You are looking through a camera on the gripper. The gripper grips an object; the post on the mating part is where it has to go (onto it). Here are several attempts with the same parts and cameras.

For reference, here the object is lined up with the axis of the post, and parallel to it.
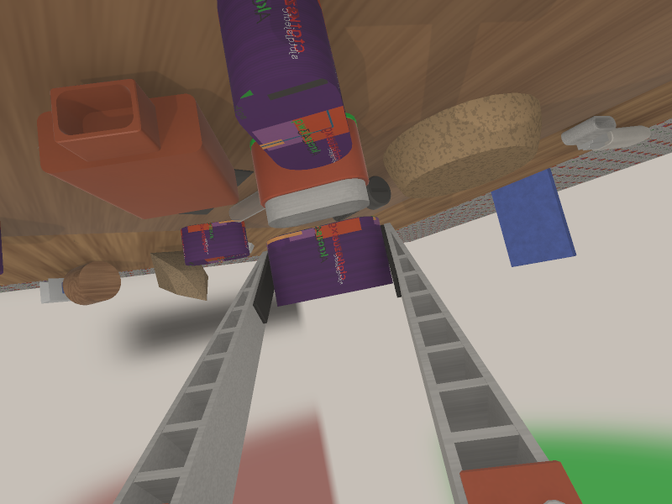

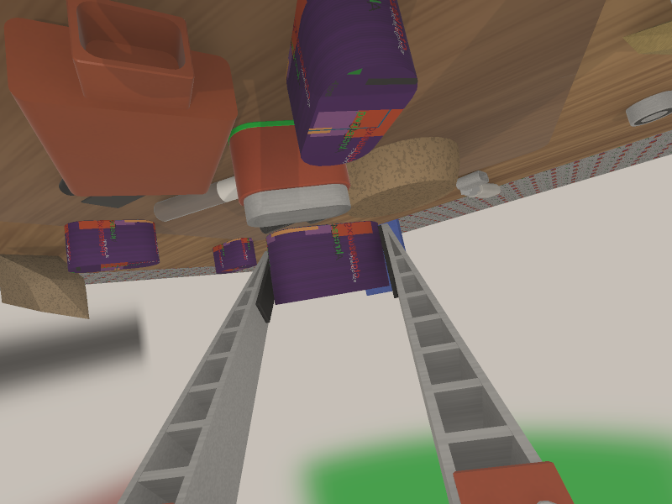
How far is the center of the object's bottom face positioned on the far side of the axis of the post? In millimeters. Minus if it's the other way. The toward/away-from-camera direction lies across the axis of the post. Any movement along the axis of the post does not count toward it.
2.1

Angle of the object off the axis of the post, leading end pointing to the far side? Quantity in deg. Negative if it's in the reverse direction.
0

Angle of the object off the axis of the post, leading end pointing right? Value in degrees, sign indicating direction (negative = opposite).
2

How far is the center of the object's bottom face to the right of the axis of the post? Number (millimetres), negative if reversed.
9.0

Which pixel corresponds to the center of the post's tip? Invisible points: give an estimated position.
(300, 216)

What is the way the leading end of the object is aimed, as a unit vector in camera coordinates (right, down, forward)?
[-0.16, -0.98, 0.13]

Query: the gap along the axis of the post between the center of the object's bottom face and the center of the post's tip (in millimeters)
8.4 mm

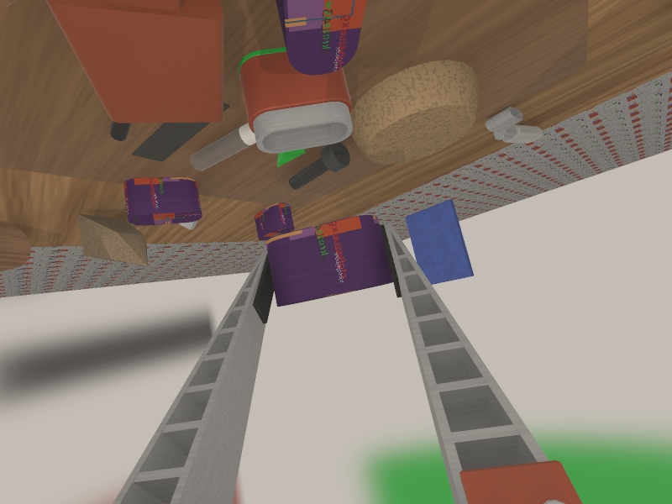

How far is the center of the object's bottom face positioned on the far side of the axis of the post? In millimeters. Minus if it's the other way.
-2.4

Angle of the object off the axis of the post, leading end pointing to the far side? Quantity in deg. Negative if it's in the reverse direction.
0

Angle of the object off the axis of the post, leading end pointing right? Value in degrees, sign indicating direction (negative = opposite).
0

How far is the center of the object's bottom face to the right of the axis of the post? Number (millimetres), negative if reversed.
-1.8

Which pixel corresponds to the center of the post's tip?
(305, 137)

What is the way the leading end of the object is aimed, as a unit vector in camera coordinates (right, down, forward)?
[-0.20, -0.97, 0.16]

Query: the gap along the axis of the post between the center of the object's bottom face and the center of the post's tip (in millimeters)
48.8 mm
